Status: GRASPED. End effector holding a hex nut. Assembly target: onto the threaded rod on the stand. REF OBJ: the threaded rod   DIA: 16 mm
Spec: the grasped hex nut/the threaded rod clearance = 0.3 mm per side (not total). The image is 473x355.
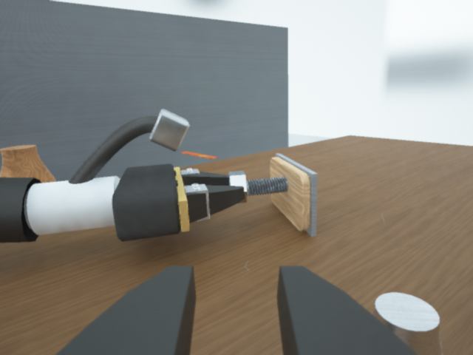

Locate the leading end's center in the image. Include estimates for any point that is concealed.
(245, 186)
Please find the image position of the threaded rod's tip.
(245, 188)
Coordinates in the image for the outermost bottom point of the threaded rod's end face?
(246, 196)
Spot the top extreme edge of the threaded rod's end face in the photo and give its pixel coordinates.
(245, 180)
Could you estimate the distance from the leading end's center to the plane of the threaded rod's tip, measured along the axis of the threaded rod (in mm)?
3.1
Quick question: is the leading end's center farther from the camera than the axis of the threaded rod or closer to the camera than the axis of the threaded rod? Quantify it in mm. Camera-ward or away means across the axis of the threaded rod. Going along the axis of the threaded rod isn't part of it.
Can't tell exactly from this view: probably between 23.0 mm closer and 3.0 mm closer. I'd look again from closer, or from another side.
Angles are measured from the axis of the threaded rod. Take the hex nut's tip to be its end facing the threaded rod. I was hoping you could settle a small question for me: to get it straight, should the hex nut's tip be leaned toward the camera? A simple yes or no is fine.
No
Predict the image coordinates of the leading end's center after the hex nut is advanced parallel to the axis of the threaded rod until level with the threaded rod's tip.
(248, 186)
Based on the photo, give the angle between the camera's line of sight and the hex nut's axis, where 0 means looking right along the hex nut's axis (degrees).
84
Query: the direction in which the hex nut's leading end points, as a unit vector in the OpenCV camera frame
[0.99, -0.07, 0.07]
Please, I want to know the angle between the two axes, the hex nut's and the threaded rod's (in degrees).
6
